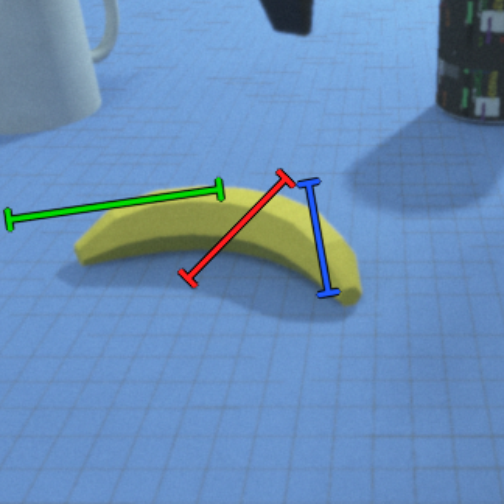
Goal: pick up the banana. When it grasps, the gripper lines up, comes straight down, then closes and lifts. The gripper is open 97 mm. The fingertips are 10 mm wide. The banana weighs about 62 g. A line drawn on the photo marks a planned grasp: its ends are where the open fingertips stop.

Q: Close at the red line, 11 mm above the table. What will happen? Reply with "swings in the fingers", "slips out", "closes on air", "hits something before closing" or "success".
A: success
